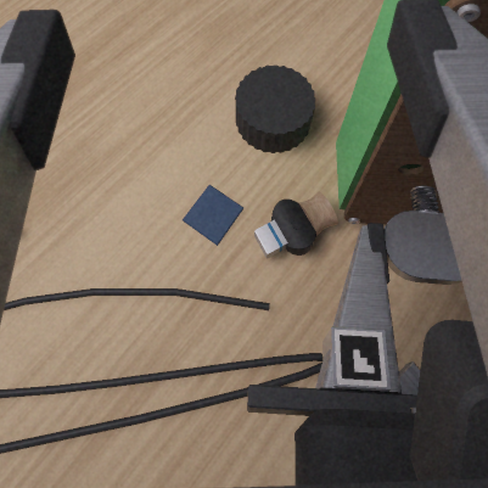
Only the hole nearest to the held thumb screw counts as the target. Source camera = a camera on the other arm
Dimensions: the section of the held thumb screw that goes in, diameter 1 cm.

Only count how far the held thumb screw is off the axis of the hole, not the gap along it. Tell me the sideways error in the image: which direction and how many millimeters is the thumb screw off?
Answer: Right, 3 mm
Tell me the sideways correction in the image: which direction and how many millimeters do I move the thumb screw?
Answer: Left, 3 mm
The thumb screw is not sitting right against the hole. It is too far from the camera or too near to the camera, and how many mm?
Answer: Too near to the camera, by 2 mm.
